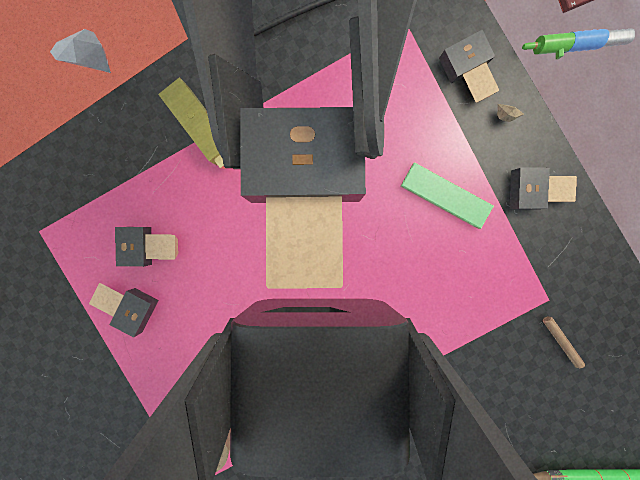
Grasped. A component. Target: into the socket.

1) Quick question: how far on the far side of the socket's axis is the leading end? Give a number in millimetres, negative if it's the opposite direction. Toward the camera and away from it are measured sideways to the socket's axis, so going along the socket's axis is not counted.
-4.0

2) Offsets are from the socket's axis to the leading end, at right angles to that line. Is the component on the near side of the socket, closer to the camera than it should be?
Yes

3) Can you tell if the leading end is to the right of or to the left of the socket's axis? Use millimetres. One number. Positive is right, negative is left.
-0.3

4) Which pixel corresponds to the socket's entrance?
[306, 309]

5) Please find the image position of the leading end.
[305, 287]

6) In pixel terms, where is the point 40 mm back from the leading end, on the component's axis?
[303, 137]

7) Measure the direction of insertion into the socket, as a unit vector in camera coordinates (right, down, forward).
[0.00, 1.00, -0.04]

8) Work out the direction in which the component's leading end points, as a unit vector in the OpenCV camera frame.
[0.01, 1.00, -0.04]

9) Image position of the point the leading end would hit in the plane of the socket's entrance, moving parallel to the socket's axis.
[305, 312]
